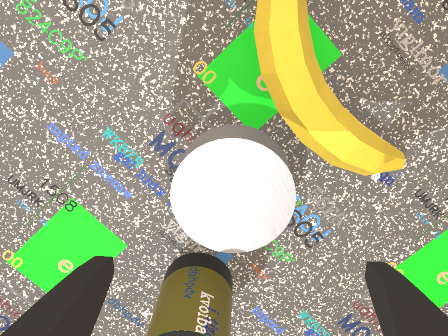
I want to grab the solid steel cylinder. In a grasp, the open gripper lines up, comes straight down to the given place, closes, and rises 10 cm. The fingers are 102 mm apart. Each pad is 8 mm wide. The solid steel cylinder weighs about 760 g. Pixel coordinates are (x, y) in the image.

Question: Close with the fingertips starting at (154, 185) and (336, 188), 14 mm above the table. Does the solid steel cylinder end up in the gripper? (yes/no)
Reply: yes
